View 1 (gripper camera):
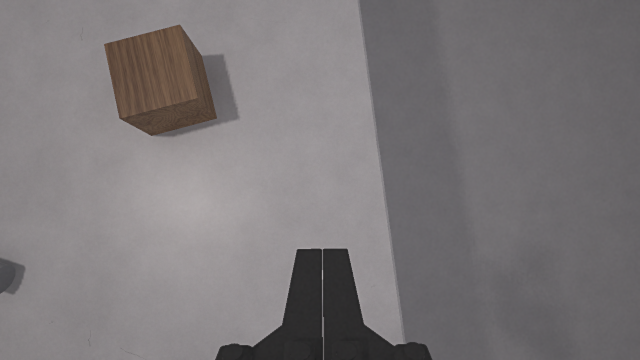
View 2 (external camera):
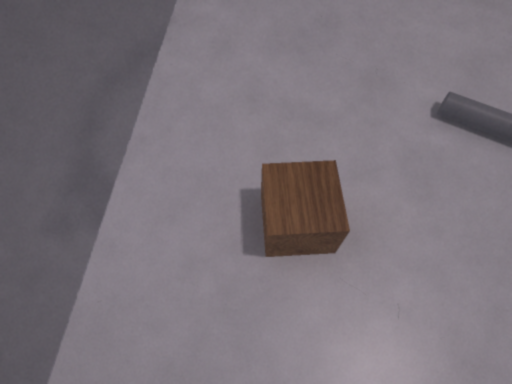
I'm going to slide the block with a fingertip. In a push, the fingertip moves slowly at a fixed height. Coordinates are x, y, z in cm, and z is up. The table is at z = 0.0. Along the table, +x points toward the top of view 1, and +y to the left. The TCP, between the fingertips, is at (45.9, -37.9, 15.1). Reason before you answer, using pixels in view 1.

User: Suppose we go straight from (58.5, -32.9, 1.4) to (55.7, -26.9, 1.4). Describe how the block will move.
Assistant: Center of mass: (164, 84)
Path: (256, 75) to (174, 111)
Looking along the push, its line passes 1.8 cm left of the center of mass.
Pushing on the left turns it clockwise.
Answer: It slides, and turns clockwise by about 65° (seen from above).
